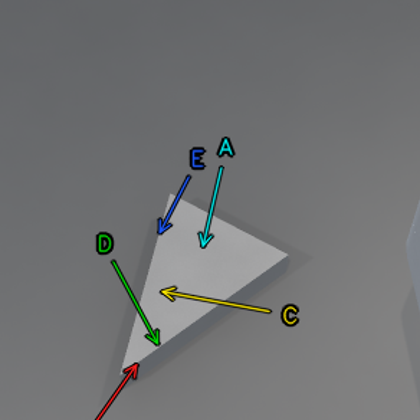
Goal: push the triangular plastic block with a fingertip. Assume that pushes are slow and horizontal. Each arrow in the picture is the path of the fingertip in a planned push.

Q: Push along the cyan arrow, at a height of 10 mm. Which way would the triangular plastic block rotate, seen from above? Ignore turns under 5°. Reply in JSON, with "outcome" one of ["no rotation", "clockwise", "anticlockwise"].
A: {"outcome": "no rotation"}

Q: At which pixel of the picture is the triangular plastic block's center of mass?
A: (194, 279)

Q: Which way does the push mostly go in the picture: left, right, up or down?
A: down

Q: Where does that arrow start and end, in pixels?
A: From (221, 167) to (203, 245)
